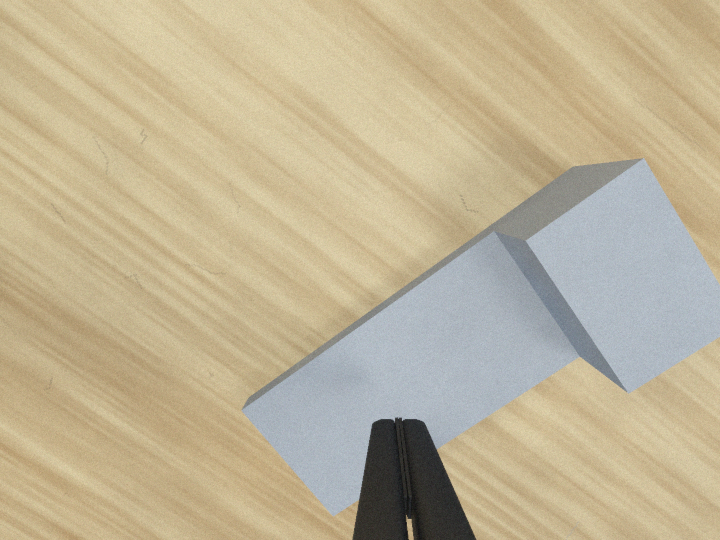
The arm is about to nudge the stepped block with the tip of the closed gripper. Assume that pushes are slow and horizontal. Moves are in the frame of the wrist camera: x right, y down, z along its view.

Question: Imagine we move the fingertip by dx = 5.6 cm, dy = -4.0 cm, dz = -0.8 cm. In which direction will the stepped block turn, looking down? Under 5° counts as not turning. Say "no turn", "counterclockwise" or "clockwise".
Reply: no turn
